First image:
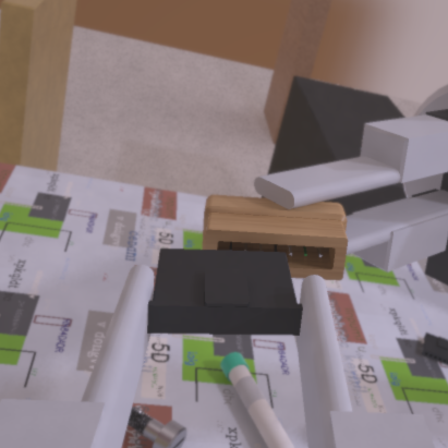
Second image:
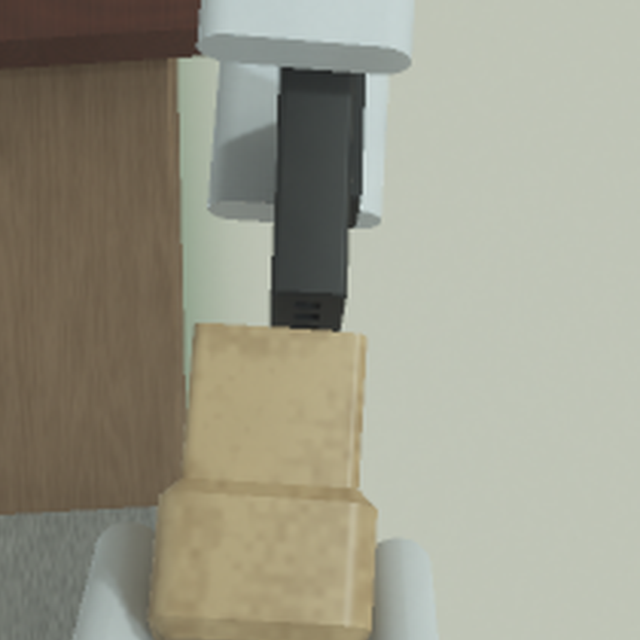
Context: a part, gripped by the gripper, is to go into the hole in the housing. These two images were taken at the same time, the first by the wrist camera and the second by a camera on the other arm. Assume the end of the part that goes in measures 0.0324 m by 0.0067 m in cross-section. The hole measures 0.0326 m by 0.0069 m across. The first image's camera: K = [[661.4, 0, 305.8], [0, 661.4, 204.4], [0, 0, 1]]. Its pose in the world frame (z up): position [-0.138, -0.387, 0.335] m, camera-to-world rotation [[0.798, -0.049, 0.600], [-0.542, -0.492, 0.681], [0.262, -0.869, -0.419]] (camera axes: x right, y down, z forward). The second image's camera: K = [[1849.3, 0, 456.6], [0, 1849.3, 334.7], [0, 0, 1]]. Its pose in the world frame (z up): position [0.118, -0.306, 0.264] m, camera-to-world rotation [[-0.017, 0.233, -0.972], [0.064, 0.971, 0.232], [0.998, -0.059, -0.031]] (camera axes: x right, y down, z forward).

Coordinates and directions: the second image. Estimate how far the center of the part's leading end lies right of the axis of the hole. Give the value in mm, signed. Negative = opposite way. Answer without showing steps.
2.2

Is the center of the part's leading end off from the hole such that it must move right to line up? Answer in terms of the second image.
No

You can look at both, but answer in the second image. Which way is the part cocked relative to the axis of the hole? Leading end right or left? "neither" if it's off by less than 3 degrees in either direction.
neither

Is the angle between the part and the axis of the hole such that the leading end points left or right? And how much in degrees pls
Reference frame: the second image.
Right, 1 degree

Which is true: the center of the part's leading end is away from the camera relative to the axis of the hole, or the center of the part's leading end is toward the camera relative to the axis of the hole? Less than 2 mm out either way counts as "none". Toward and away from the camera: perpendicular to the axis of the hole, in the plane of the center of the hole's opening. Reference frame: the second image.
Away

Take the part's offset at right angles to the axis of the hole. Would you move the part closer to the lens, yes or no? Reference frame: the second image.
Yes

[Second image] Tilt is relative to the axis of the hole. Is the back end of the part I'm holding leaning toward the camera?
Yes.
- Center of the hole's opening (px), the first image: (276, 255)
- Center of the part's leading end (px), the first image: (223, 261)
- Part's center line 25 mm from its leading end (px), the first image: (225, 313)
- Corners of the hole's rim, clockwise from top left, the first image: (217, 240), (335, 247), (332, 270), (216, 263)
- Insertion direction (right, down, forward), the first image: [-0.07, -0.37, 0.93]
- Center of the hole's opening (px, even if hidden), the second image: (276, 394)
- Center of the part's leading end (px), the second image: (304, 338)
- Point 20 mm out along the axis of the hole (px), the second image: (291, 180)
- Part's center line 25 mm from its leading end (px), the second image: (314, 92)
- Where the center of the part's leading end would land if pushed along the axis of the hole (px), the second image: (297, 436)
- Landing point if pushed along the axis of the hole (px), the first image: (224, 245)

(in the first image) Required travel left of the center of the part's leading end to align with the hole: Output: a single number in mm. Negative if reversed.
-14.1

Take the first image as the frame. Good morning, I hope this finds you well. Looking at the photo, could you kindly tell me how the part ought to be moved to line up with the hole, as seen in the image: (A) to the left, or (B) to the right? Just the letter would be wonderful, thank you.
B
